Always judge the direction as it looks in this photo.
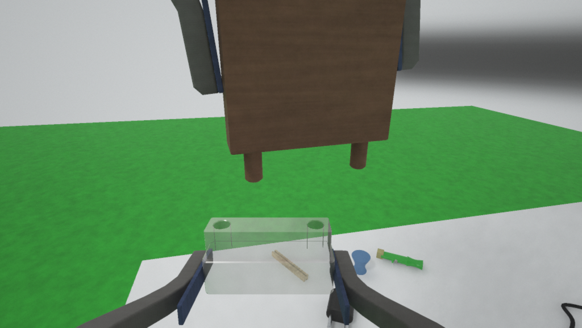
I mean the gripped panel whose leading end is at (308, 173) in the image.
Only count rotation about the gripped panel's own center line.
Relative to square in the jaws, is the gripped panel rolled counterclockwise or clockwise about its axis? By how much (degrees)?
Counterclockwise, 3°

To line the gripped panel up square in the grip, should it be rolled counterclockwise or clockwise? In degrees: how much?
Clockwise, 3°
